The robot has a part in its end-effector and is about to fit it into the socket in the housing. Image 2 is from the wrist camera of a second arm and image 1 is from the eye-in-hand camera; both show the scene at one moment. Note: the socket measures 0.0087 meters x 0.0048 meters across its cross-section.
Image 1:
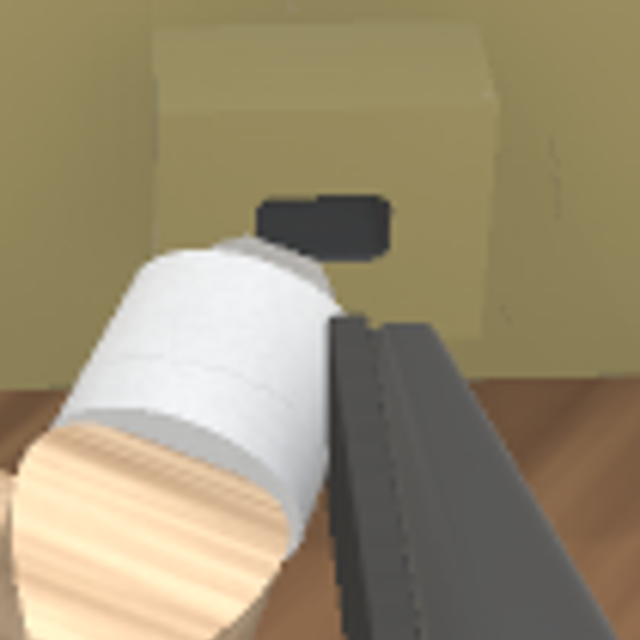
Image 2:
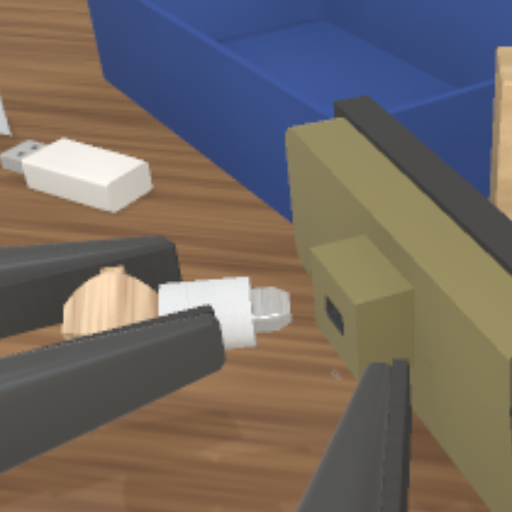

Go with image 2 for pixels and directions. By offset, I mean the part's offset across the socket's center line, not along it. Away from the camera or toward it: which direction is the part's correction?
Toward the camera.
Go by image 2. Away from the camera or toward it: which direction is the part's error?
Away from the camera.
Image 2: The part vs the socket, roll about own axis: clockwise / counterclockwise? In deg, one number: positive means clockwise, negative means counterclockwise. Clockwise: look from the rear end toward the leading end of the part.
+15
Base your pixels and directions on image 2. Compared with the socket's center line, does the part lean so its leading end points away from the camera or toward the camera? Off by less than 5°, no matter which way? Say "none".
toward
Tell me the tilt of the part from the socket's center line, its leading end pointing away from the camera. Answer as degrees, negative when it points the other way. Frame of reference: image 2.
-15
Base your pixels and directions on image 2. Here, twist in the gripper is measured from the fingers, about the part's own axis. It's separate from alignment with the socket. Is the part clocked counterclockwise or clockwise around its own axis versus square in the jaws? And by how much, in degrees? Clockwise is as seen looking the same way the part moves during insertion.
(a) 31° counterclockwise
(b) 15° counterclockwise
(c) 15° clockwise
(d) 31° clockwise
c
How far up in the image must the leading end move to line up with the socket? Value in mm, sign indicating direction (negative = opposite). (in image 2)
-3.7
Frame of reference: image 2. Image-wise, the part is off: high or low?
High
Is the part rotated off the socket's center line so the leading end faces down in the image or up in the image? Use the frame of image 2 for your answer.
down
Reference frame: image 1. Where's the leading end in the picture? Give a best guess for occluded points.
[276, 266]
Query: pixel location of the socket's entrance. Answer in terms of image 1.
[323, 229]
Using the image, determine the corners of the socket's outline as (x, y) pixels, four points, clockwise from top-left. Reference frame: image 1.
[258, 199], [390, 196], [387, 258], [257, 261]
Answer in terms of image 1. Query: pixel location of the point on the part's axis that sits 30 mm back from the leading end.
[140, 558]
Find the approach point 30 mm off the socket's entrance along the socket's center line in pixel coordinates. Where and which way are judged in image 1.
[362, 507]
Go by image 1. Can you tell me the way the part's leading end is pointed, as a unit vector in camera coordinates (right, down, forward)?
[0.29, -0.58, 0.76]
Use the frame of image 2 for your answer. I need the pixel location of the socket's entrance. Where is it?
[334, 315]
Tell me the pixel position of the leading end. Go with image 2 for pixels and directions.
[290, 307]
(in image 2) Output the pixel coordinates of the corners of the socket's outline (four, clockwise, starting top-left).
[324, 293], [342, 316], [343, 337], [326, 313]
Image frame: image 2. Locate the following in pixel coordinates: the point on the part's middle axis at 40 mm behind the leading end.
[75, 328]
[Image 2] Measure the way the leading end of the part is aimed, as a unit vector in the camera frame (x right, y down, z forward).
[0.98, -0.11, 0.15]
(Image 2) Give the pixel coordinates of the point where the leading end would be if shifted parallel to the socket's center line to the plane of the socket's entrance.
[326, 297]
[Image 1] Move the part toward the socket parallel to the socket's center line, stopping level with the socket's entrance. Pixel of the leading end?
[270, 204]
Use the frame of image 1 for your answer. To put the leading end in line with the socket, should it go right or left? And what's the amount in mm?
right, 3.3 mm
